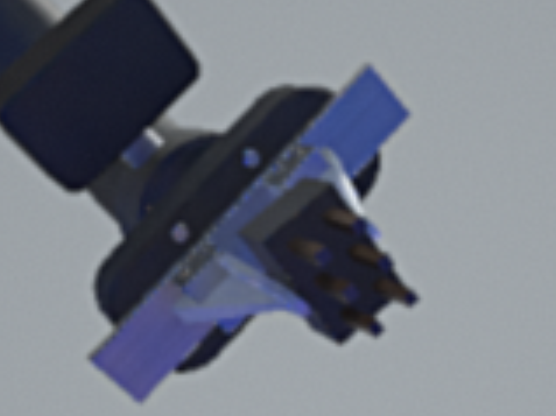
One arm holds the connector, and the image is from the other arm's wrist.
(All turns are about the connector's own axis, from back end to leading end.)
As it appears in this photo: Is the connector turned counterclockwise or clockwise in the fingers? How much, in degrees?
clockwise, 7.0°
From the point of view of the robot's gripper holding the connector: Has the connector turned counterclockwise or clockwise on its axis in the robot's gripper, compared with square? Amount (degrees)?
counterclockwise, 7.0°
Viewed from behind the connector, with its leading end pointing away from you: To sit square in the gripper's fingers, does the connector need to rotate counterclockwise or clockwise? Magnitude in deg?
clockwise, 7.0°
